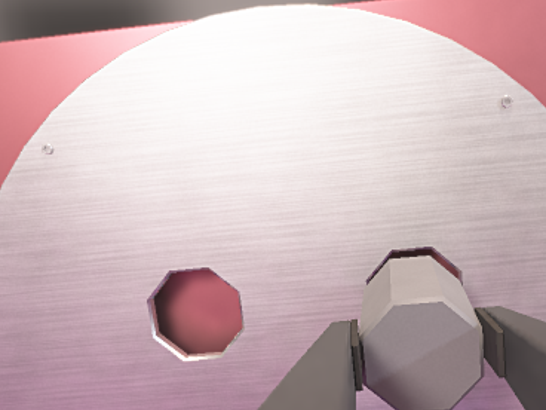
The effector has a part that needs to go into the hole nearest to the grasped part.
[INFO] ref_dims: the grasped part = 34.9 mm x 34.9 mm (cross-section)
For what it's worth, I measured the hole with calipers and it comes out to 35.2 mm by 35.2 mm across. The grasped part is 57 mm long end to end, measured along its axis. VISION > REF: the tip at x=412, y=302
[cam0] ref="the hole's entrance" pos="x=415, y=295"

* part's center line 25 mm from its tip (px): x=416, y=323
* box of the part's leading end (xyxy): [367, 258, 457, 345]
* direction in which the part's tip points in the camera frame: [0.05, -0.26, 0.96]
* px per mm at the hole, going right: 2.6
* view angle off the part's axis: 16°
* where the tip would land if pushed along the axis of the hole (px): x=410, y=294
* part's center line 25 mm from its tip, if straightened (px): x=418, y=320

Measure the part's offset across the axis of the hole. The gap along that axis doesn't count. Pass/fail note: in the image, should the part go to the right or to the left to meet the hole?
To the right

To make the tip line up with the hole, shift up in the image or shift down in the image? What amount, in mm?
0 mm

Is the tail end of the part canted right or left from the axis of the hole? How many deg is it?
1° left

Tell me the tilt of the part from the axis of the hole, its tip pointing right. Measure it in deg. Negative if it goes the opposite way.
+1

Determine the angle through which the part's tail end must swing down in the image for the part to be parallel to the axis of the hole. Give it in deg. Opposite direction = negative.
-2

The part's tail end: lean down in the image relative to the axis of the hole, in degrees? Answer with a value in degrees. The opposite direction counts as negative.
+2
